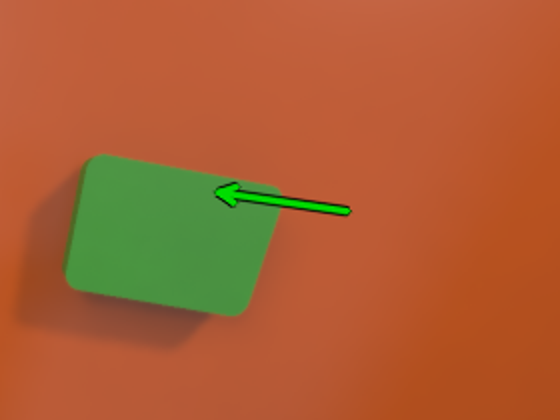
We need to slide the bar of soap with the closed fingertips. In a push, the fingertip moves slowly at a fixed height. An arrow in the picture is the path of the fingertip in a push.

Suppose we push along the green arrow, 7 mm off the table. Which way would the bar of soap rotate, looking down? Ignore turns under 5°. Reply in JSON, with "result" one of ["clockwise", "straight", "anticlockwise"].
{"result": "anticlockwise"}
